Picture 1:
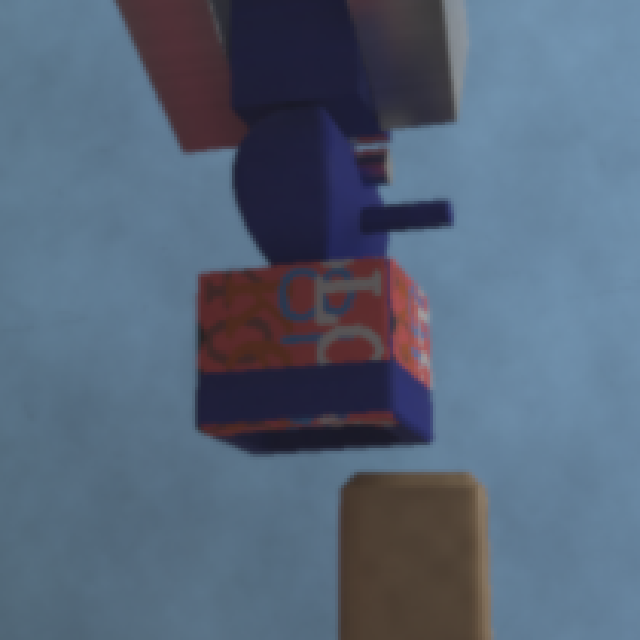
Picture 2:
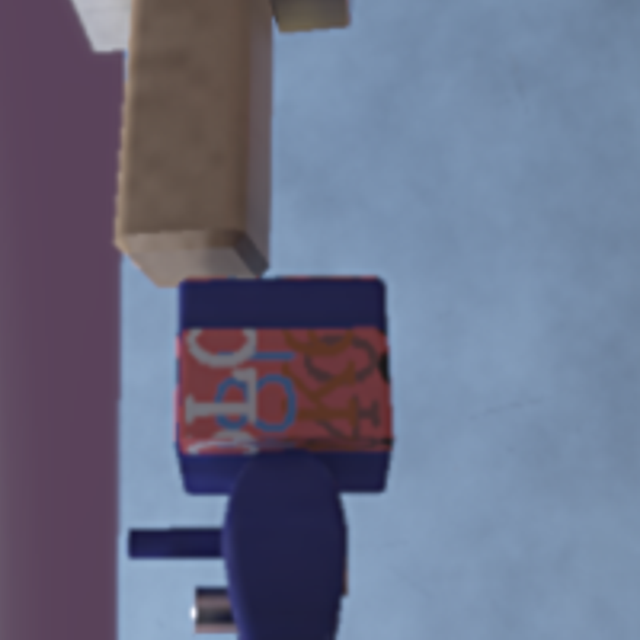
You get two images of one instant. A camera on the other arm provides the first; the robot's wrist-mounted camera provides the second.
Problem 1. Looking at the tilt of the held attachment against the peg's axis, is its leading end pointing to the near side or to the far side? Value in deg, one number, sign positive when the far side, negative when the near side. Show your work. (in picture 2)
Leading end at x=282, y=311
20 mm back along its center line: x=286, y=608
If it were straight, that would be at x=279, y=610
The difference has a component of 2.1 px to the near side
At about 2.35 px/mm, that's 2.1 / 2.35 = 0.9 mm
Its rear end leans asin(0.9 / 20) = 3° that way, so its leading end points to the far side
=> 3

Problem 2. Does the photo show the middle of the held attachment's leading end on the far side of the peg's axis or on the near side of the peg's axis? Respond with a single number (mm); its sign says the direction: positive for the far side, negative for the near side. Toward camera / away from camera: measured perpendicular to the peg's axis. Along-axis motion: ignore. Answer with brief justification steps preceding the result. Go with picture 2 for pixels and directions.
Picture 2: leading end at x=282, y=311, peg at x=193, y=268
Picture 1: leading end at x=319, y=437, peg at x=411, y=481
Let g be the gap along the axis, d the offset away from picture 2's camera, and s the offset to the right in picture 2
s ≈ 6.7 mm
In picture 2 it looks 2.8 mm out along the axis: 0.95 g + 0.32 d - 0.01 s = 2.8
In picture 1 it looks 3.1 mm out along the axis: 0.99 g - 0.15 d - 0.04 s = 3.1
Solving: g = 3.3 mm, d = -0.8 mm
=> -0.8

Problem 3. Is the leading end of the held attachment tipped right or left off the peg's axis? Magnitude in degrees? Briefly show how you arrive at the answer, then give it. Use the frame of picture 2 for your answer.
Leading end at x=282, y=311
20 mm back along its center line: x=286, y=608
If it were straight, that would be at x=279, y=610
The difference has a component of 6.2 px right
At about 15.03 px/mm, that's 6.2 / 15.03 = 0.4 mm
Its rear end leans asin(0.4 / 20) = 1° that way, so its leading end points left
=> left, 1°

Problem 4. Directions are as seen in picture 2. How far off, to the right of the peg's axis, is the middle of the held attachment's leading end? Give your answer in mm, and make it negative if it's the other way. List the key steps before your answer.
Leading end at x=282, y=311, peg at x=193, y=268
Gap along the axis ≈ 3.3 mm
Pushed straight on, it lands at x=282, y=268
Its miss has a component of 89.6 px right
Scale that way ≈ 13.31 px/mm
Offset = 89.6 / 13.31 = 6.7 mm
=> 6.7

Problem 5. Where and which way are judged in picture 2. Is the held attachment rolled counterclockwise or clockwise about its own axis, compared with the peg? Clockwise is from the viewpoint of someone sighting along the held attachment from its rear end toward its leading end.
clockwise

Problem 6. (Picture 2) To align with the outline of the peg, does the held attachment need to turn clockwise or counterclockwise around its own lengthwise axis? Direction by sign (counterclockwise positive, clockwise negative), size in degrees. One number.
13
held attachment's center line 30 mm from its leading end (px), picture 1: x=312, y=57
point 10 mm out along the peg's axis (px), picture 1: x=409, y=341
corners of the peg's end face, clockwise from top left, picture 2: x=125, y=253, x=231, y=246, x=258, y=282, x=157, y=288
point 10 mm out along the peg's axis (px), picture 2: x=187, y=405
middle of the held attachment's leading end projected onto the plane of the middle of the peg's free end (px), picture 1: x=318, y=484
